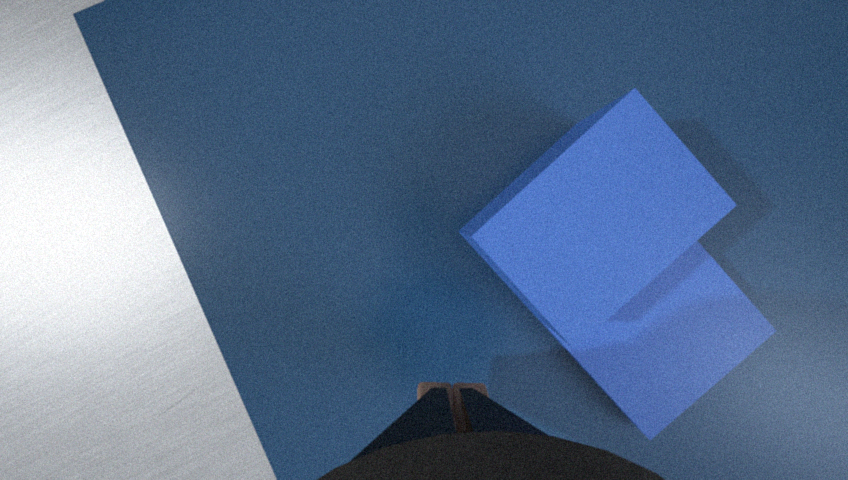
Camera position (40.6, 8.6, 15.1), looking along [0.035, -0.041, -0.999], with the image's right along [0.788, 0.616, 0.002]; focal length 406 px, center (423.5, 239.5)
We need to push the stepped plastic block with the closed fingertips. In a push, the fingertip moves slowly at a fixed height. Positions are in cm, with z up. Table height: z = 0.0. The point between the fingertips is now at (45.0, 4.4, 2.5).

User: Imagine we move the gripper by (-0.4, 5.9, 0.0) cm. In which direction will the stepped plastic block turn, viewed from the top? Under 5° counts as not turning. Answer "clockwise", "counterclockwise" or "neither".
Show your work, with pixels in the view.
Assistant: The push goes from (451, 409) to (558, 258).
In the view, it goes mostly up.
The center of mass is at (596, 249). Projected to the push's height, it's at (608, 251).
The push's line passes left of the center of mass.
Pushing up, left of the center of mass, turns it clockwise.
Answer: clockwise
